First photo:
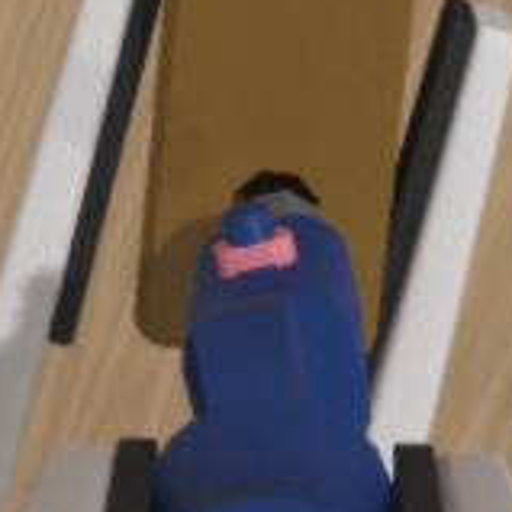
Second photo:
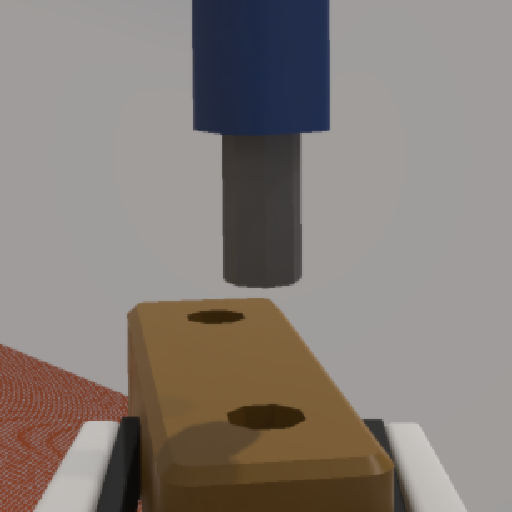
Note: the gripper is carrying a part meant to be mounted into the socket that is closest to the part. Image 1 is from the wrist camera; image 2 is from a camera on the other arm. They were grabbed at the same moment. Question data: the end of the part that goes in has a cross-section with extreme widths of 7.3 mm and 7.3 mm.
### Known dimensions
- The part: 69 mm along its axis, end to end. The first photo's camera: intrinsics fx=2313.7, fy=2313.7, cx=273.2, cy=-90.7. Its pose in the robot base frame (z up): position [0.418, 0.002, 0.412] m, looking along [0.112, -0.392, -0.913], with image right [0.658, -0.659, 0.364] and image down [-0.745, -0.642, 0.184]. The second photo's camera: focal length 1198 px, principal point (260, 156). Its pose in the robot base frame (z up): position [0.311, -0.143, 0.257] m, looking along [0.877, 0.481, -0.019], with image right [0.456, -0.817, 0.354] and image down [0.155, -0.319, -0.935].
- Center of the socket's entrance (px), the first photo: (274, 213)
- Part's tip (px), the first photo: (279, 234)
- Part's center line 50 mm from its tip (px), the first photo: (274, 492)
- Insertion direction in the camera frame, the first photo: [0.00, -0.19, 0.98]
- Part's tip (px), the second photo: (262, 280)
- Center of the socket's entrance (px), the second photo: (266, 416)
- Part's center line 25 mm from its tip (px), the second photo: (260, 32)
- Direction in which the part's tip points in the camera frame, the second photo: [0.01, 1.00, 0.10]
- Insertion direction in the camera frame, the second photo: [0.00, 0.99, 0.11]
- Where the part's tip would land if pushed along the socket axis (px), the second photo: (263, 408)
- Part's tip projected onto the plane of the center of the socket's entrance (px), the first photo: (279, 185)

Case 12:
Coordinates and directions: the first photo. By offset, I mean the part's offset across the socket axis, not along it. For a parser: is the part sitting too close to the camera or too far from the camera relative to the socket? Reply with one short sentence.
It is too close to the camera.

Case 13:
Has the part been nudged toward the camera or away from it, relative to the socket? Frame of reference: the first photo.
Toward it

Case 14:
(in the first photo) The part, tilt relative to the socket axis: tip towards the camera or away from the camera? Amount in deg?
Away, 1°
